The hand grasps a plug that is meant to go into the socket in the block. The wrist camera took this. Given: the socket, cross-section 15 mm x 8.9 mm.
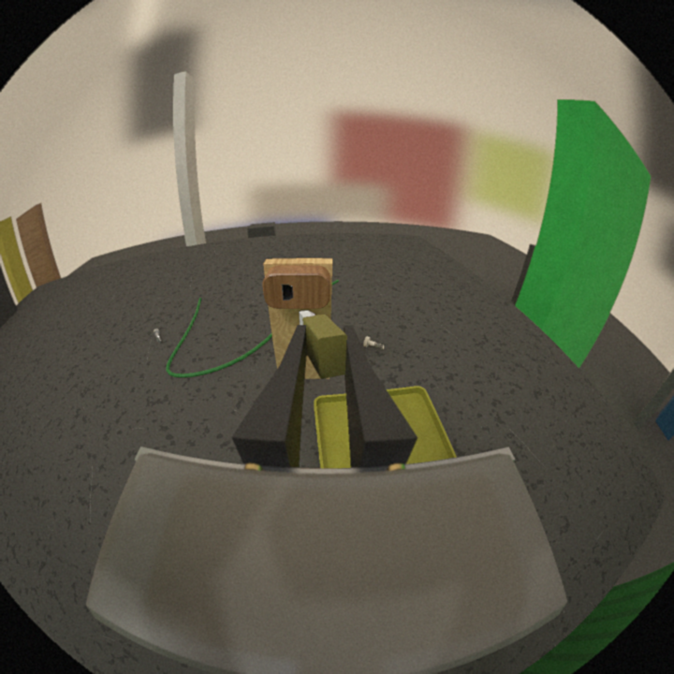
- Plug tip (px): (306, 322)
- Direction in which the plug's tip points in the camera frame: [-0.33, -0.37, 0.87]
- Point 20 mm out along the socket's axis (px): (284, 303)
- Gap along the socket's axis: 70.5 mm
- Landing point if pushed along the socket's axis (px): (312, 275)
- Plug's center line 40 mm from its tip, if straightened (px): (301, 369)
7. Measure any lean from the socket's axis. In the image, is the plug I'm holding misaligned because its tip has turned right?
No
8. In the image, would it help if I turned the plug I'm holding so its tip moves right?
Yes
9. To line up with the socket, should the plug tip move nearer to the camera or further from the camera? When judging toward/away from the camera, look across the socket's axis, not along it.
Further
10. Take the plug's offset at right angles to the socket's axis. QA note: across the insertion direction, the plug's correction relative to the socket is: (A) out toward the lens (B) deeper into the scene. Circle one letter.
B
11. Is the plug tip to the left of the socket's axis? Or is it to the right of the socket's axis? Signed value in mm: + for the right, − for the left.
17.8
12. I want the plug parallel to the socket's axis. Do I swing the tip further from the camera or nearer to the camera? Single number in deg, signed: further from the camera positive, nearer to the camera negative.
-18
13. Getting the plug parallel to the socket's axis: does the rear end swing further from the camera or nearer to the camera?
Further
